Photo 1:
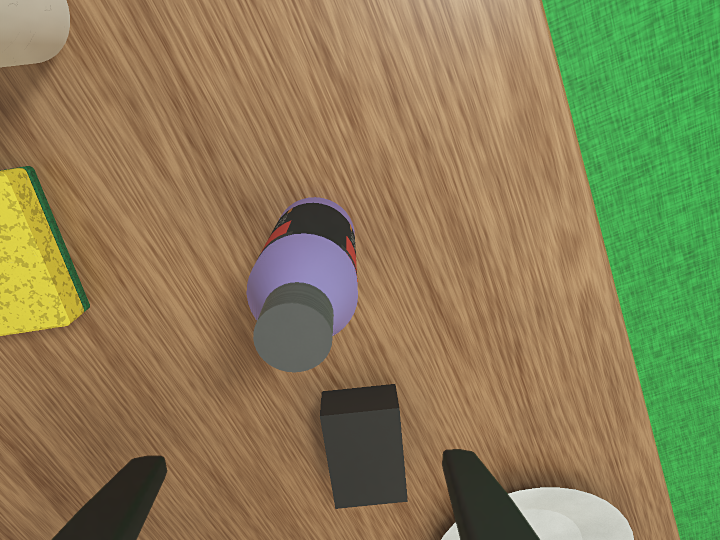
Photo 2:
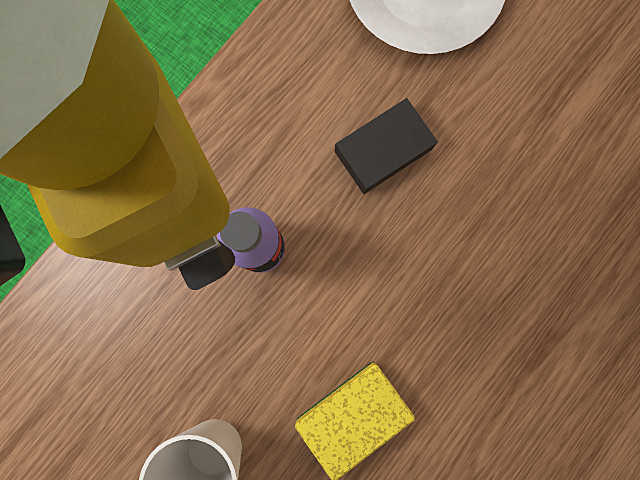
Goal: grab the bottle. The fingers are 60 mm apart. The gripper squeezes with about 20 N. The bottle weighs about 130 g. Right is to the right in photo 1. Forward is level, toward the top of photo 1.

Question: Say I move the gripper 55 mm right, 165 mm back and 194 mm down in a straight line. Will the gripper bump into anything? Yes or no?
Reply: Yes
